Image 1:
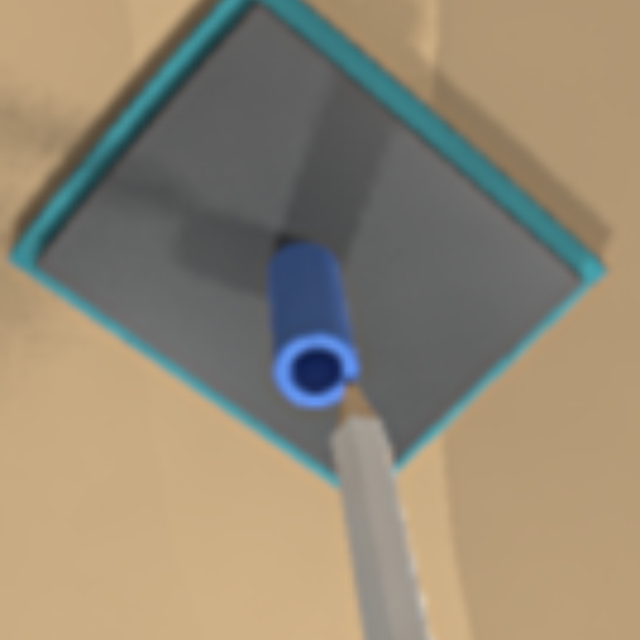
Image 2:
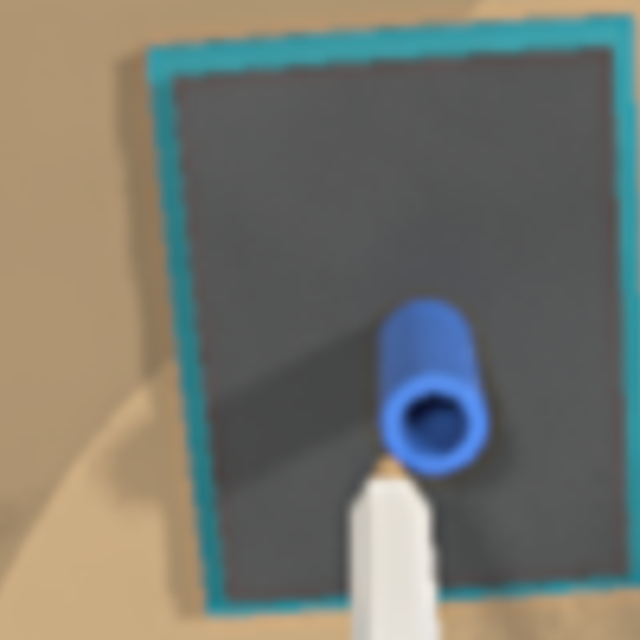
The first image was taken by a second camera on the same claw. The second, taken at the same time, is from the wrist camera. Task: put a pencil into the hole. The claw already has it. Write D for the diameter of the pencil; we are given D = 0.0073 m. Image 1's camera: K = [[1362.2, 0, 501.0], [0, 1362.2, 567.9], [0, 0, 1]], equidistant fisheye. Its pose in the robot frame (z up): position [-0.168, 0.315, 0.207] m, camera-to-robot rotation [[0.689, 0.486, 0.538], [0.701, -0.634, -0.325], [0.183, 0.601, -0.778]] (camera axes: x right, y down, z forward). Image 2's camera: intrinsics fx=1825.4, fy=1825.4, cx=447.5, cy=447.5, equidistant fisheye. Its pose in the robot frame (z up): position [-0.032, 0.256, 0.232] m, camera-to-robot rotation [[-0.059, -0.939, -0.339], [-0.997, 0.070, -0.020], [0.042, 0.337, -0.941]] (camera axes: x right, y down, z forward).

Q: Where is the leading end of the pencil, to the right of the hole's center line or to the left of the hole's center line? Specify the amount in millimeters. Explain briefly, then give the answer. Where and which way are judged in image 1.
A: Leading end at [348, 377], hole at [316, 371]
Gap along the axis ≈ 8.9 mm
Pushed straight in, it lands at [342, 346]
Its miss has a component of 29.8 px to the right
Scale that way ≈ 7.22 px/mm
Offset = 29.8 / 7.22 = 4.1 mm
Answer: Right, 4.1 mm

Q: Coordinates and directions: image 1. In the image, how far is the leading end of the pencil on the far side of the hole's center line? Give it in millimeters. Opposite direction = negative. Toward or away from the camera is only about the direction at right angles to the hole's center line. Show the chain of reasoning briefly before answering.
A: Image 1: leading end at [348, 377], hole at [316, 371]
Image 2: leading end at [388, 454], hole at [434, 425]
Let g be the gap along the axis, d the offset away from image 1's camera, and s the offset to the right in image 1
s ≈ 4.1 mm
In image 1 it looks 1.4 mm out along the axis: 0.49 g + 0.87 d - 0.02 s = 1.4
In image 2 it looks 2.5 mm out along the axis: 0.33 g - 0.7 d - 0.64 s = 2.5
Solving: g = 8.7 mm, d = -3.2 mm
Answer: -3.2

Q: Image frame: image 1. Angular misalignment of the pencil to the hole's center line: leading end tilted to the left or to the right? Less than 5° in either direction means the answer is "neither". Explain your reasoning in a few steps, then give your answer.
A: Leading end at [348, 377]
50 mm back along its center line: [393, 615]
If it were straight, that would be at [393, 615]
The difference has a component of 0.0 px to the right
At about 9.75 px/mm, that's 0.0 / 9.75 = 0.0 mm
Its tail end leans asin(0.0 / 50) = 0° that way
Answer: neither
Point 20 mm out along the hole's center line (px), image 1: [327, 447]
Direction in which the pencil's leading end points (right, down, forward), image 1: [-0.18, -0.60, 0.78]
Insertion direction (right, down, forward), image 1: [-0.18, -0.60, 0.78]
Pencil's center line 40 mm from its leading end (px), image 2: [393, 612]
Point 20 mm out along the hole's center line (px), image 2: [441, 490]
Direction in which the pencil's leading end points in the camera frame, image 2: [-0.04, -0.34, 0.94]
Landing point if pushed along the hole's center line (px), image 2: [387, 427]
